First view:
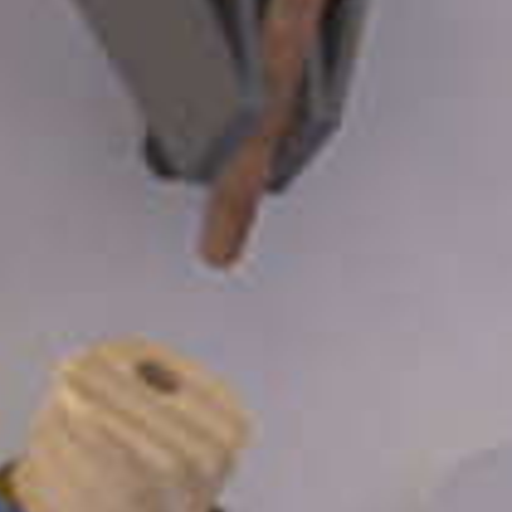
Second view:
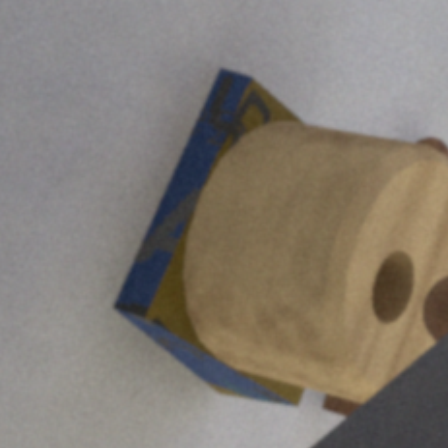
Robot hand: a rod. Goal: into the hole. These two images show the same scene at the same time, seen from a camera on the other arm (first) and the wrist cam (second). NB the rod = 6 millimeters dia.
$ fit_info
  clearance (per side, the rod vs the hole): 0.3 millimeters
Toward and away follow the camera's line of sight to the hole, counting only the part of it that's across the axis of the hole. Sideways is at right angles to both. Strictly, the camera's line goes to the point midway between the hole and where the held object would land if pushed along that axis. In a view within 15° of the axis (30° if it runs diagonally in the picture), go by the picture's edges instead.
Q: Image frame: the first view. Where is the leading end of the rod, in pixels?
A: (213, 265)

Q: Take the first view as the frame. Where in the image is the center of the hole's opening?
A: (158, 377)

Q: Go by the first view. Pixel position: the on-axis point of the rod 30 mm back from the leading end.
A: (283, 48)

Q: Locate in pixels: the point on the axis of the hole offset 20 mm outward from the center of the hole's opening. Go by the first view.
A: (220, 246)

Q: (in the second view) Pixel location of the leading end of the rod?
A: (431, 300)

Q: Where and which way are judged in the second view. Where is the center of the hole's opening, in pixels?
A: (393, 287)

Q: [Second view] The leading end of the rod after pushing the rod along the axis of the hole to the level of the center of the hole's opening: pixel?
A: (318, 275)

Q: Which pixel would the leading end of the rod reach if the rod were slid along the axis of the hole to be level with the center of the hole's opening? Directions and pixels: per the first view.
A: (180, 335)

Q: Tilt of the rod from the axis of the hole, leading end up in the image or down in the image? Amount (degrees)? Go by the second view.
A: up, 7°

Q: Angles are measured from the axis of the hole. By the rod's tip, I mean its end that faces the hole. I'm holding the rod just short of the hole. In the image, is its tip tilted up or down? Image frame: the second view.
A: Up

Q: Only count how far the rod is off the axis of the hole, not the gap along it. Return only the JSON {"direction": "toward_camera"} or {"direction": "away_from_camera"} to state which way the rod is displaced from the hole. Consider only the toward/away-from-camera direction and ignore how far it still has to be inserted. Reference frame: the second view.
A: {"direction": "toward_camera"}

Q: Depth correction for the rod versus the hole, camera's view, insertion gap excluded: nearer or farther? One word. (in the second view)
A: farther

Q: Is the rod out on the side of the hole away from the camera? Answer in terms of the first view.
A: Yes

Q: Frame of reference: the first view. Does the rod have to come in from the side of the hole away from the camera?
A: Yes
